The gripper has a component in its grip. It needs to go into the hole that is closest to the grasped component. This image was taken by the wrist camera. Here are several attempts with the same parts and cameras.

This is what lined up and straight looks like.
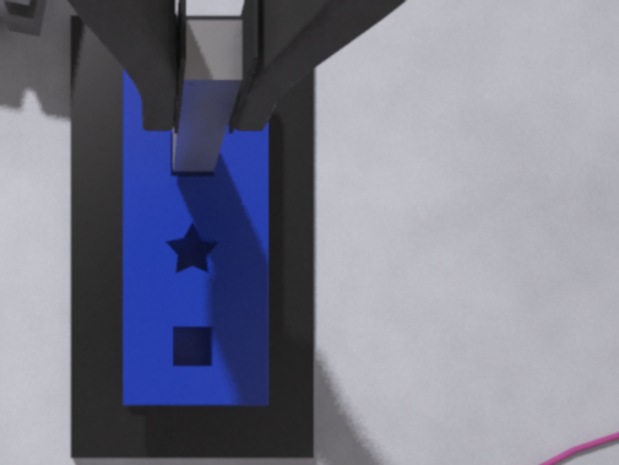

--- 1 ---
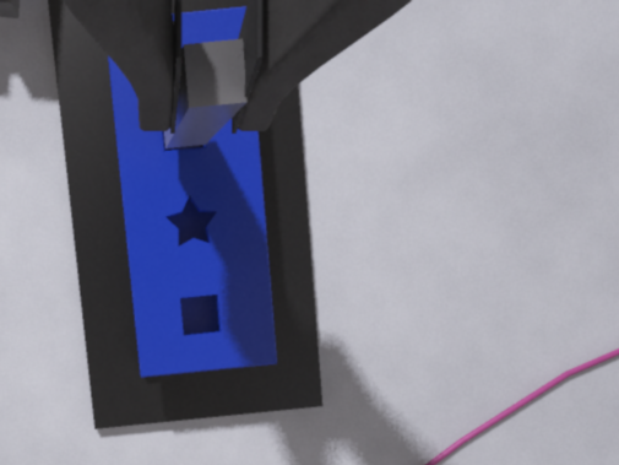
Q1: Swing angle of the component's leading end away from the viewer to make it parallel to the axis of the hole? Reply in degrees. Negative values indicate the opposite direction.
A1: -6

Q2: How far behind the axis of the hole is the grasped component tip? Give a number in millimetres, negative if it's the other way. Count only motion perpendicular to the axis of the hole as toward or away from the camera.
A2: -2

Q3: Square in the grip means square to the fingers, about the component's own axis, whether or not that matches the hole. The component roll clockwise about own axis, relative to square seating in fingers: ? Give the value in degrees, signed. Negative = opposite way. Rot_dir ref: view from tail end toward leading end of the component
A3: -6

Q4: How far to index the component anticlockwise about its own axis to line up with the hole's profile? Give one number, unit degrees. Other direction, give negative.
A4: 0

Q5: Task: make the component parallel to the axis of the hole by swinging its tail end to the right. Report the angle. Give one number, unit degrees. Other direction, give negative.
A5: -4
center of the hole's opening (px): x=183, y=128

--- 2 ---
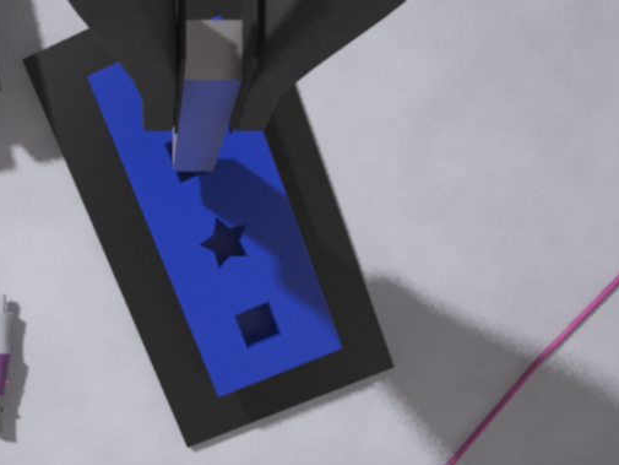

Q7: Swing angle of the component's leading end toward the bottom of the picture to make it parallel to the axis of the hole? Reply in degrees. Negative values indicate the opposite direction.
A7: -11

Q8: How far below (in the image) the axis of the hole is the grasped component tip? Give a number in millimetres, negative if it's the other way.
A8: 0

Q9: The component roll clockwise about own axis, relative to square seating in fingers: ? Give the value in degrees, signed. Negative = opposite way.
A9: 0

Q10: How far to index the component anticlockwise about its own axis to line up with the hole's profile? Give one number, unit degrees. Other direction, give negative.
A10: 23

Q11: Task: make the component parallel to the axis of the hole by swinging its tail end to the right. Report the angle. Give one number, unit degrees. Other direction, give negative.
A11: -2
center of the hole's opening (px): x=191, y=155
